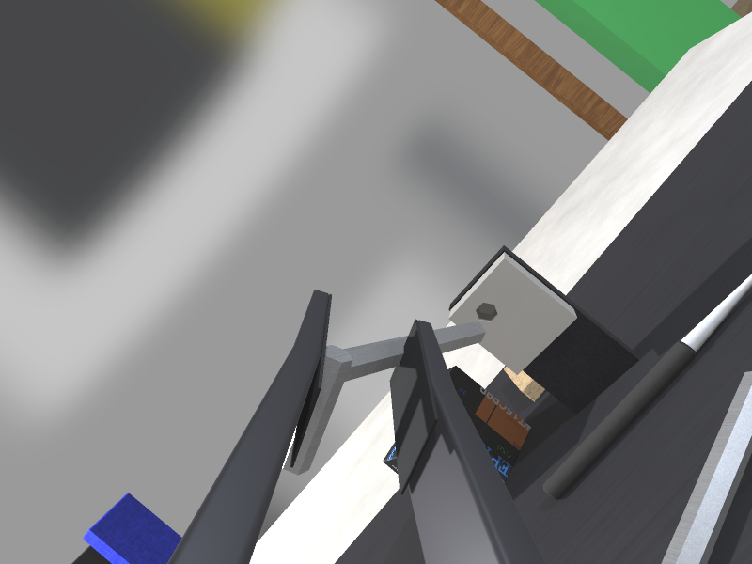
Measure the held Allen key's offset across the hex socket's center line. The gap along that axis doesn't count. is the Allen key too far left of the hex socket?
yes
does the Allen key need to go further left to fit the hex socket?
no
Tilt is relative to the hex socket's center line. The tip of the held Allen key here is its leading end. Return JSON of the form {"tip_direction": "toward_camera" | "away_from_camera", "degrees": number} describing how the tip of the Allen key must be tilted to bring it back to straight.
{"tip_direction": "toward_camera", "degrees": 12}
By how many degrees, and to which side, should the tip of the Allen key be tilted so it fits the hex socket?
23° to the left
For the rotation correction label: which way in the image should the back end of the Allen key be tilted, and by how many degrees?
Right, 23°
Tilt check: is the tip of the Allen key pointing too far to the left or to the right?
right
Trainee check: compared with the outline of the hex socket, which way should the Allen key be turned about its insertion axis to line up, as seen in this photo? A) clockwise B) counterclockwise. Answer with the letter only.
A
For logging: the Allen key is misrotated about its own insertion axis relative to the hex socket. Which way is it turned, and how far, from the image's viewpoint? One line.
counterclockwise 18 degrees
